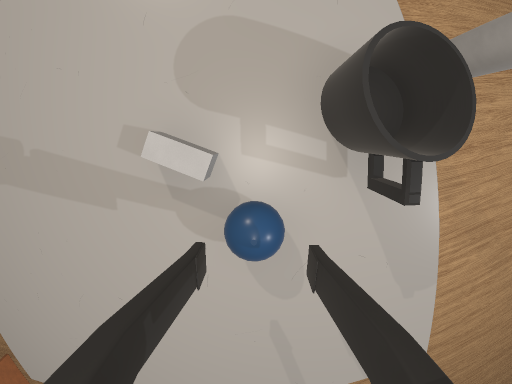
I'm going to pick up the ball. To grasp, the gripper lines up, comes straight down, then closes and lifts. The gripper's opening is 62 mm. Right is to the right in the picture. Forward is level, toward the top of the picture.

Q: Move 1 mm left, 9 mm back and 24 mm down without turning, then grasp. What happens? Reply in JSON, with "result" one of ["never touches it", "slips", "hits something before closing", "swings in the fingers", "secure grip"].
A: {"result": "never touches it"}

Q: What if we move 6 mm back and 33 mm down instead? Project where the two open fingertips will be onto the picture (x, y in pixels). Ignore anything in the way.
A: [214, 245] and [299, 247]

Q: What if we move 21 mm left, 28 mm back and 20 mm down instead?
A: [185, 279] and [270, 283]

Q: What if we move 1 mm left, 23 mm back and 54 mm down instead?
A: [218, 254] and [293, 256]

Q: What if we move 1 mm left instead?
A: [204, 257] and [306, 259]
